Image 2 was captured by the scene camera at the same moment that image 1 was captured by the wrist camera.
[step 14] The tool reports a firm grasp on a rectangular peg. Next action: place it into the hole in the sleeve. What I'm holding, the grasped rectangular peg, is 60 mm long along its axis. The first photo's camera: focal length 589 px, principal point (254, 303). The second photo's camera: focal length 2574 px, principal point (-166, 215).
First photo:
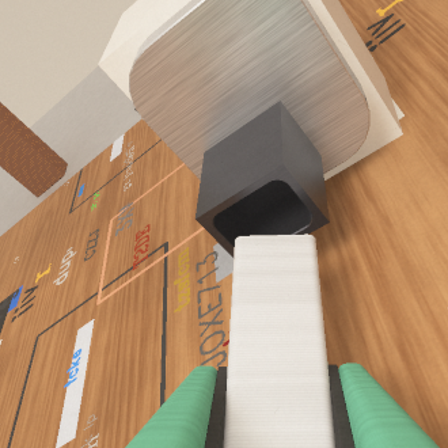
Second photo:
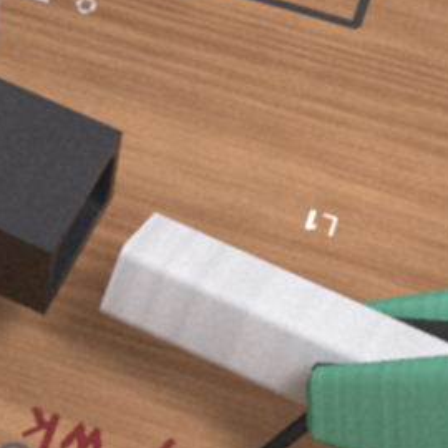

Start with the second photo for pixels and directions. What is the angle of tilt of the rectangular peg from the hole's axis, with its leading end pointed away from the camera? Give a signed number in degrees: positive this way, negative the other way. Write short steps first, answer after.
If it were straight, the rectangular peg would be seen about 81° from end-on
It's seen about 81° from end-on
Its back end leans 81 - 81 = 0°
Final answer: 0
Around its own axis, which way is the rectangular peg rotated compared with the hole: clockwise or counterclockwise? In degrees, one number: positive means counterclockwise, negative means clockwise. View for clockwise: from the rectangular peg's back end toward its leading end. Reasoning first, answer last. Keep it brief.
Across its leading end, its midline runs from (115, 294) to (140, 227)
Matched to the hole, that would run from (124, 281) to (131, 241)
So it's rolled about 34° clockwise
Final answer: -34
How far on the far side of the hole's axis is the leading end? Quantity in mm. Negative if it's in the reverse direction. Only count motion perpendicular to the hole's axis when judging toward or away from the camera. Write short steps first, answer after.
The second photo: leading end at (128, 261), hole at (83, 224)
The first photo: leading end at (275, 256), hole at (262, 220)
Let g be the gap along the axis, d the offset away from the second photo's camera, and s the offset downward in the second photo
s ≈ 2.3 mm
In the second photo it looks 8.0 mm out along the axis: 0.98 g + 0.18 d = 8.0
In the first photo it looks 2.7 mm across the axis (right is positive): 0.92 d - 0.4 s = 2.7
Solving: g = 7.4 mm, d = 3.9 mm
Final answer: 3.9
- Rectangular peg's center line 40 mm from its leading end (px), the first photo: (278, 418)
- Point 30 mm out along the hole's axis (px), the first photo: (262, 323)
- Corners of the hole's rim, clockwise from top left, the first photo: (208, 220), (280, 176), (317, 220), (246, 260)
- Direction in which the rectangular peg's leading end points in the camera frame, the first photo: [0.01, -0.71, 0.71]
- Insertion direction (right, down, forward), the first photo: [0.01, -0.71, 0.71]
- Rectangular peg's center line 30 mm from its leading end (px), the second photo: (321, 349)
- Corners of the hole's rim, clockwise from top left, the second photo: (115, 149), (108, 200), (51, 298), (57, 249)
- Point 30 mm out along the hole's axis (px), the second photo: (277, 311)
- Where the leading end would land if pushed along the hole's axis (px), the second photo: (81, 240)
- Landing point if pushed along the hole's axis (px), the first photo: (274, 234)
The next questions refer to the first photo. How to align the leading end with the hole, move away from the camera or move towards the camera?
Towards
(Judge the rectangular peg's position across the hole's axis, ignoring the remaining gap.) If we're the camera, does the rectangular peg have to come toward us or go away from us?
toward us
